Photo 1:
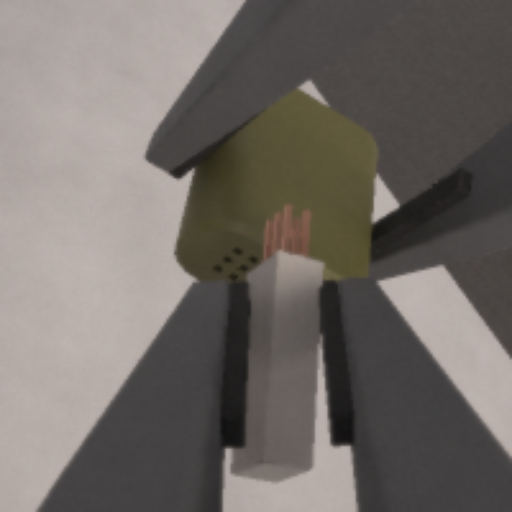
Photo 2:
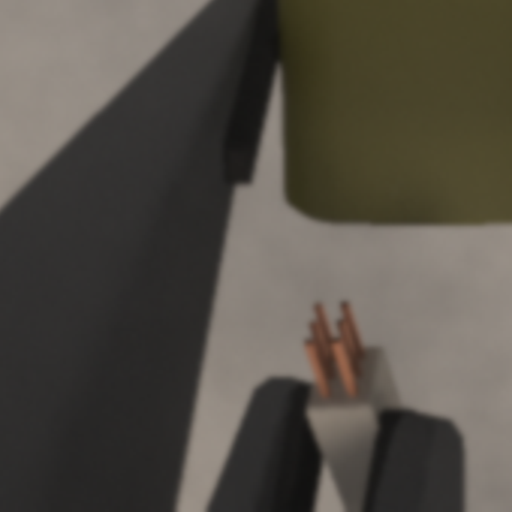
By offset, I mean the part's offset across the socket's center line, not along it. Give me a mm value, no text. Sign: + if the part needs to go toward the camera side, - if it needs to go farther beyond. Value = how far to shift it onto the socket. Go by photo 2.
-17.4
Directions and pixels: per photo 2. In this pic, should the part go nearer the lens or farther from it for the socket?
Farther
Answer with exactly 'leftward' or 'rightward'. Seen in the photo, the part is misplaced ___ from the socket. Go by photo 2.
leftward
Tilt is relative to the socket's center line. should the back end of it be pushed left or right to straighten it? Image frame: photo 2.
left
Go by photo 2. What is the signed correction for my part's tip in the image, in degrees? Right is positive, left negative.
12.3°
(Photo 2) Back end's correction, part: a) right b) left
b
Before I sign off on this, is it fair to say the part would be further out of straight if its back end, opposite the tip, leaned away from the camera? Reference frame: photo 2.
Yes
